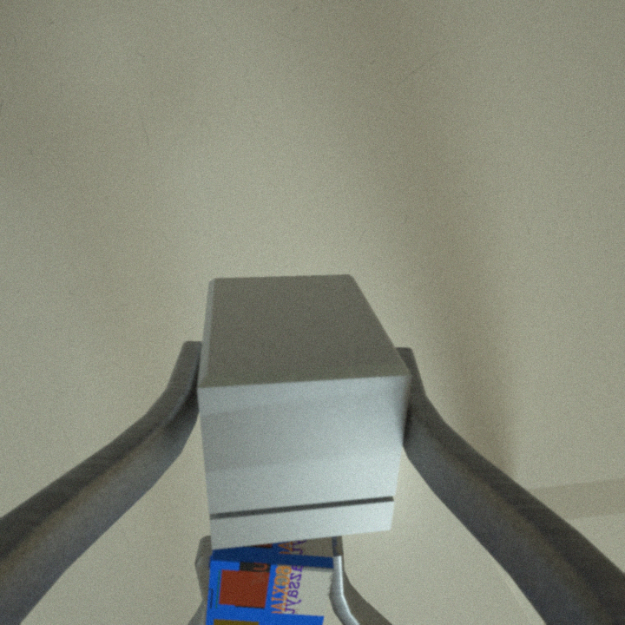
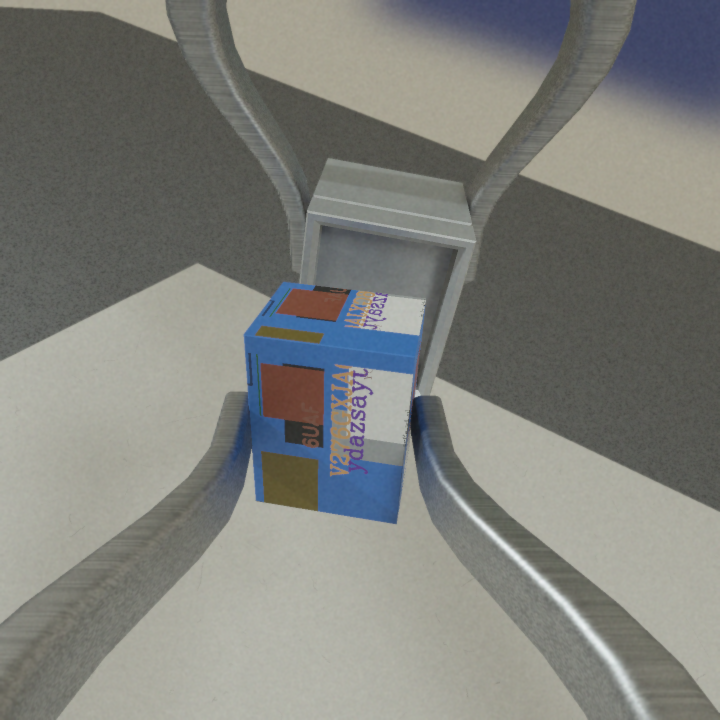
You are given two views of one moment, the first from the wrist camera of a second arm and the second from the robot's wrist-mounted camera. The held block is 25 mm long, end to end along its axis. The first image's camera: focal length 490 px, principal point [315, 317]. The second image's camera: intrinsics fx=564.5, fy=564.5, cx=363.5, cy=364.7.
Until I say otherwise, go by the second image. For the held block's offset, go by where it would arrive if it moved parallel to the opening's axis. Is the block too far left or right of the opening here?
left

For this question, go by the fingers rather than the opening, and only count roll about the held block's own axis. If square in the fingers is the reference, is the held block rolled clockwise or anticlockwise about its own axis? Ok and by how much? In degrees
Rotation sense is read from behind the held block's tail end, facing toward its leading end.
0°

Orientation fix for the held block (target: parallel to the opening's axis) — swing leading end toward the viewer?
Yes

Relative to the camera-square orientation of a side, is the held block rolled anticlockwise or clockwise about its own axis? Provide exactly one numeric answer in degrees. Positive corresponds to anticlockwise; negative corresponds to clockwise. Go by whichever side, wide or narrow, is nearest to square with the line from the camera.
+15

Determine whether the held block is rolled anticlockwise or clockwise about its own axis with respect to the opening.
Anticlockwise

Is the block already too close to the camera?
No

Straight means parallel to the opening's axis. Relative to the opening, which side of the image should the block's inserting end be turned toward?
Left

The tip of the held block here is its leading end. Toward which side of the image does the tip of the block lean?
Right
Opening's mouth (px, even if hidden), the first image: [291, 461]
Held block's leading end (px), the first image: [276, 504]
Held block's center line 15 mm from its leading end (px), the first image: [270, 544]
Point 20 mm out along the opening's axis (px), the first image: [290, 516]
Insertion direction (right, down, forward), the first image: [0.03, -0.90, -0.44]
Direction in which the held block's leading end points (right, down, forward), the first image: [0.14, -0.92, -0.36]
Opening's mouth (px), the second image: [373, 318]
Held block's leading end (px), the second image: [350, 371]
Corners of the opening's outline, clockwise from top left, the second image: [319, 227], [458, 252], [418, 393], [301, 373]
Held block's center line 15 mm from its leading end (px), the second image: [336, 409]
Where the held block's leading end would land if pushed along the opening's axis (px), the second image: [356, 327]
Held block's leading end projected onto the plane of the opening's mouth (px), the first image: [276, 453]
